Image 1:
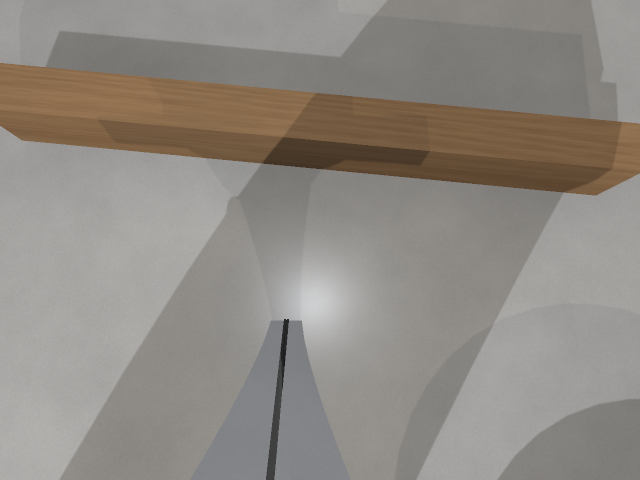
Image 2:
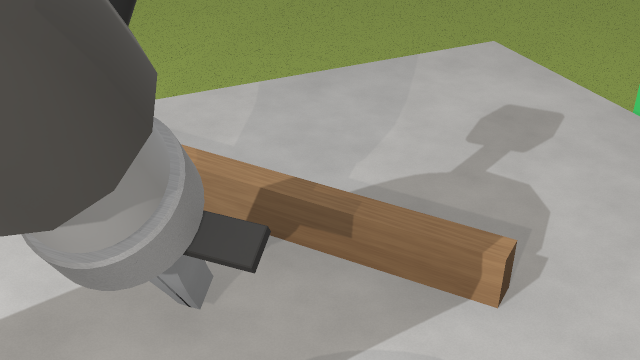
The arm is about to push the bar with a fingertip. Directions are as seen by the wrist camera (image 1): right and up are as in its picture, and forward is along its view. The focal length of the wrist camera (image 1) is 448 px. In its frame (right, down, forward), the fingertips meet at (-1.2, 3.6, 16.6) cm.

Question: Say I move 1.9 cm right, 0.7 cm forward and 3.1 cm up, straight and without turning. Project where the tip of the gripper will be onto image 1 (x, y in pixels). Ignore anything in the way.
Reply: (337, 254)

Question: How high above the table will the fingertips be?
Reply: 1.2 cm

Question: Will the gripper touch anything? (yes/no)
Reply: no

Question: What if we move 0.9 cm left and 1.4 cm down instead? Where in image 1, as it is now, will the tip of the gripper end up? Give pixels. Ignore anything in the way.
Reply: (262, 376)

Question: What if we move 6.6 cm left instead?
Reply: (110, 338)

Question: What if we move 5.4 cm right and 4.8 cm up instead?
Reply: (432, 207)

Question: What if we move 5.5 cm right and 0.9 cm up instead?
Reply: (436, 312)
